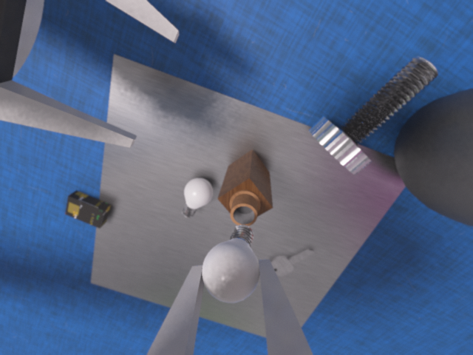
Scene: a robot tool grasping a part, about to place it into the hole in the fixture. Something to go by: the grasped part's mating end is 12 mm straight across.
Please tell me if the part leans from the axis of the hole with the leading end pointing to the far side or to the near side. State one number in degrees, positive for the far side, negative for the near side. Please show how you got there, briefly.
If it were straight, the part would be seen about 38° from end-on
It's seen about 41° from end-on
Its rear end leans 41 - 38 = 3° to the far side, so its leading end points to the near side
Answer: -3
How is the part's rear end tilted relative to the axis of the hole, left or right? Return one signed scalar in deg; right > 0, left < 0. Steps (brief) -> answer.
Leading end at (243, 232)
30 mm back along its center line: (229, 275)
If it were straight, that would be at (239, 275)
The difference has a component of 9.9 px left
At about 2.26 px/mm, that's 9.9 / 2.26 = 4.4 mm
Its rear end leans asin(4.4 / 30) = 8° that way, so its leading end points right
Answer: -8
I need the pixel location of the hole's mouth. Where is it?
(243, 215)
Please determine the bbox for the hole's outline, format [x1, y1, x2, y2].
[233, 206, 254, 224]
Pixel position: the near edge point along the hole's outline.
(244, 206)
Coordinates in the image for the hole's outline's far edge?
(242, 224)
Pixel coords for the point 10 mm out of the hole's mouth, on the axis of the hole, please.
(242, 224)
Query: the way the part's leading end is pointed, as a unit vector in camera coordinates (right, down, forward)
[0.24, -0.43, 0.87]
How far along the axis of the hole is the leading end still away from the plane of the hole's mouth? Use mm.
19.4 mm
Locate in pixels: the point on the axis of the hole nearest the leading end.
(241, 234)
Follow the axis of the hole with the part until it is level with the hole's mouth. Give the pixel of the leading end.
(245, 213)
